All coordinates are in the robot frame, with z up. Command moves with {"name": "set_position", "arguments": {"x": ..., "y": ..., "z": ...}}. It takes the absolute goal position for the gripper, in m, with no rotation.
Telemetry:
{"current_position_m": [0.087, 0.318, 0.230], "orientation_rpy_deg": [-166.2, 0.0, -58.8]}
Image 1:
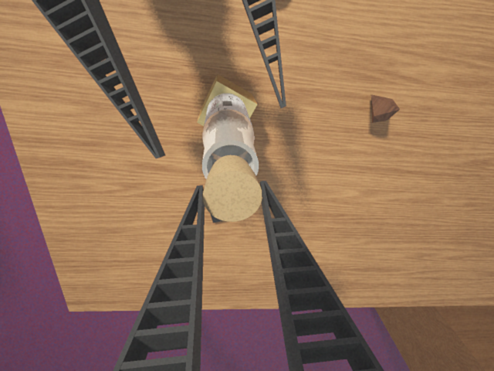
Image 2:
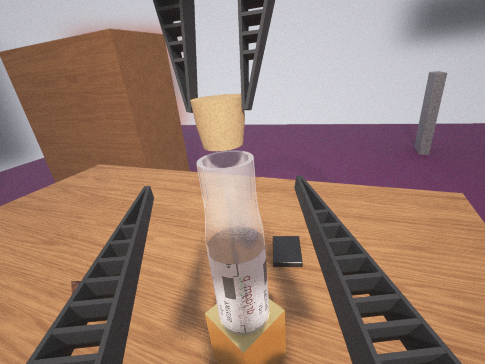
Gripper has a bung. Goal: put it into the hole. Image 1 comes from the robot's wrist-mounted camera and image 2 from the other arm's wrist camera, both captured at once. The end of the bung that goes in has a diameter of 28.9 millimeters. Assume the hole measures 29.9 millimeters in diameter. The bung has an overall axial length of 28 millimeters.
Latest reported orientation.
[-166.2, 0.0, -58.8]
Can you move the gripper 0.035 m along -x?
{"name": "set_position", "arguments": {"x": 0.052, "y": 0.318, "z": 0.230}}
